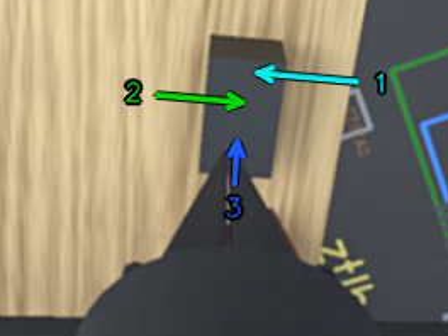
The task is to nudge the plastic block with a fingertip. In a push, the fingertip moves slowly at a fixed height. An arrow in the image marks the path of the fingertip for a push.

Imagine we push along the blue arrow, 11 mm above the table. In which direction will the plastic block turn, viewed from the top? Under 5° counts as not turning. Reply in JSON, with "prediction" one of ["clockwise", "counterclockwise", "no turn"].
{"prediction": "no turn"}
